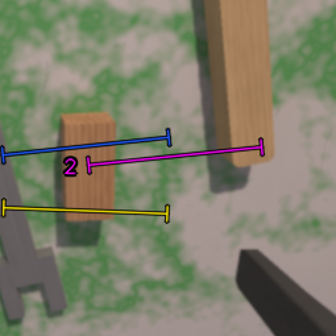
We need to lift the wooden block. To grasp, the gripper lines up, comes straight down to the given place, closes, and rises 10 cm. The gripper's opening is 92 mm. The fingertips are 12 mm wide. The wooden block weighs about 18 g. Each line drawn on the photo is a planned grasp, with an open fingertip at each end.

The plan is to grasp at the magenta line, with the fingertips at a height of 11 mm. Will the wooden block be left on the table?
Yes.
